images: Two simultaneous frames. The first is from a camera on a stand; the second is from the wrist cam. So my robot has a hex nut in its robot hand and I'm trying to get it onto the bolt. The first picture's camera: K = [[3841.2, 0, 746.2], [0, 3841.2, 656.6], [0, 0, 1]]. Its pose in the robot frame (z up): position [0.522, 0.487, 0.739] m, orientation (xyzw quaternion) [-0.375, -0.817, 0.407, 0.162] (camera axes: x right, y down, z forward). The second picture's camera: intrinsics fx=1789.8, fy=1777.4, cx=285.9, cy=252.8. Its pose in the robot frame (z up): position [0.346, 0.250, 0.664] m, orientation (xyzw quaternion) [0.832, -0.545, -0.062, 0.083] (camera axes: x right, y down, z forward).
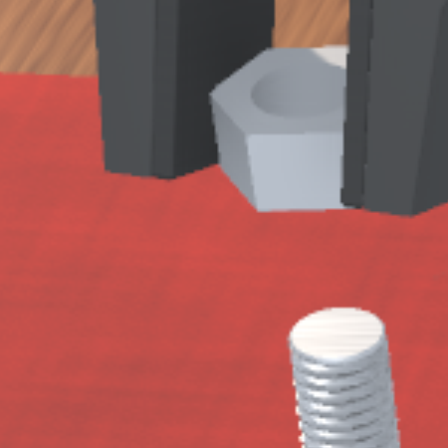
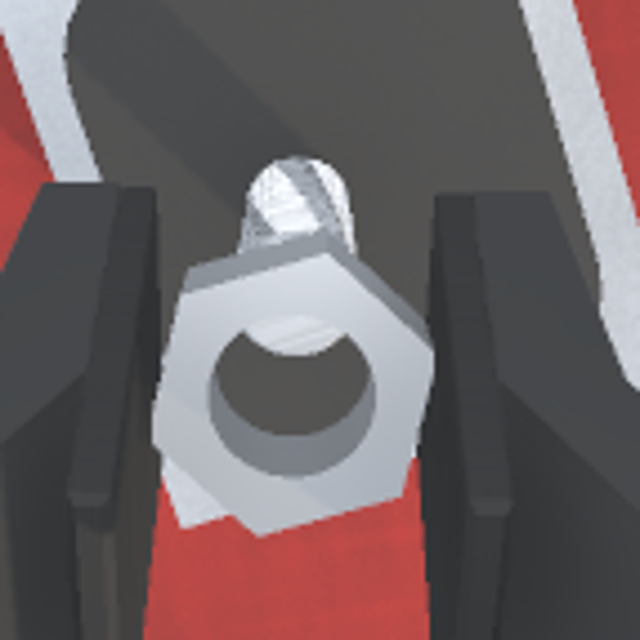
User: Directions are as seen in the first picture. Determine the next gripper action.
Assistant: It's lined up and straight, so guide it straight on.
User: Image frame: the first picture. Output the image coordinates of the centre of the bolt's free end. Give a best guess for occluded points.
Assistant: (336, 332)
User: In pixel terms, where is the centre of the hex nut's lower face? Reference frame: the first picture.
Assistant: (315, 167)
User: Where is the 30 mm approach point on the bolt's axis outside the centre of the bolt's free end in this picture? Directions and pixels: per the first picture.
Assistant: (302, 64)
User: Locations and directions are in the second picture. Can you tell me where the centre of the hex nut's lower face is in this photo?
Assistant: (292, 361)
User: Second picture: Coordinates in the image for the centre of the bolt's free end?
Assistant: (295, 296)
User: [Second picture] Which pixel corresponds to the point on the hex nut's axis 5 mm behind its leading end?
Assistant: (292, 382)
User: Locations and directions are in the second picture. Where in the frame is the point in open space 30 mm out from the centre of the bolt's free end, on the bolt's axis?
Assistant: (291, 411)
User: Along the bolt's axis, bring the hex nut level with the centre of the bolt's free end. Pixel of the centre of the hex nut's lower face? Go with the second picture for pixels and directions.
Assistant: (294, 296)
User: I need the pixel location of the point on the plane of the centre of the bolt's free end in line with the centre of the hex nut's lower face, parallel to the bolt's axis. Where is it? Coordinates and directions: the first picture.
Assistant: (337, 332)
